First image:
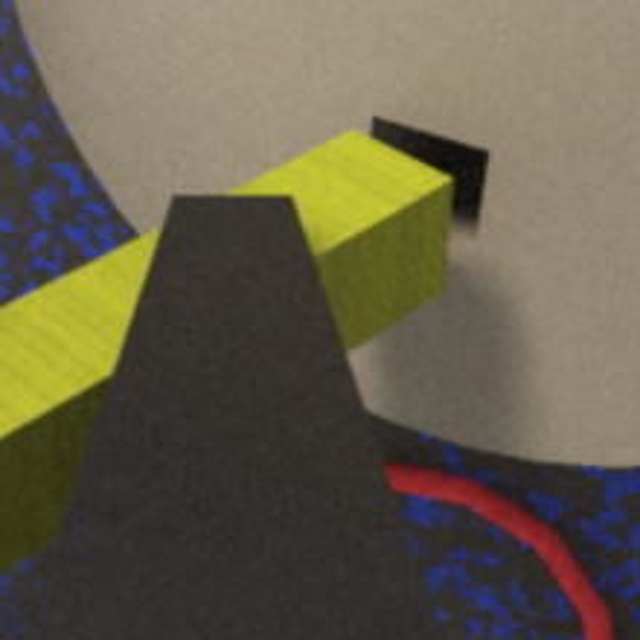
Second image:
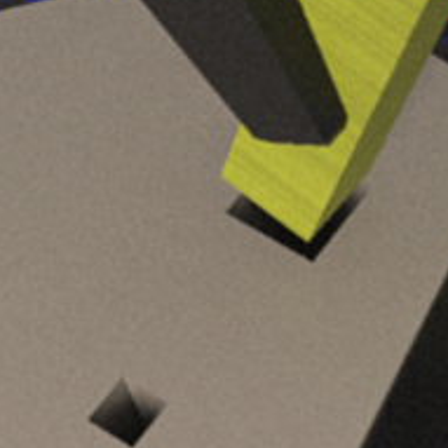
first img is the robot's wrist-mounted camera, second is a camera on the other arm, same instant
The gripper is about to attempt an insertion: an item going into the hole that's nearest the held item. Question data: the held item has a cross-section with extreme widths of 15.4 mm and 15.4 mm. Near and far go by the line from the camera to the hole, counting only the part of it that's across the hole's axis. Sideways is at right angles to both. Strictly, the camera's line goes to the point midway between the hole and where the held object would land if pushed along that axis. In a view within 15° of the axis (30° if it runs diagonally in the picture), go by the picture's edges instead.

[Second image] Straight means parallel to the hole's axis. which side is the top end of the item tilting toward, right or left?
right
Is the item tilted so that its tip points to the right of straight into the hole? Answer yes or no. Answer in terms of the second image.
no
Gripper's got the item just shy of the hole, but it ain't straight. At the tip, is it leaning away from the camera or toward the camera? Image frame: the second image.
Away
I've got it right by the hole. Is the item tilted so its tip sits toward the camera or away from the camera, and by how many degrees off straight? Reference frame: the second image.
Tip away from the camera, 4°
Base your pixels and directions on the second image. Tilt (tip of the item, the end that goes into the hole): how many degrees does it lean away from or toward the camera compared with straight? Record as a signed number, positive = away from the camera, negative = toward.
4°
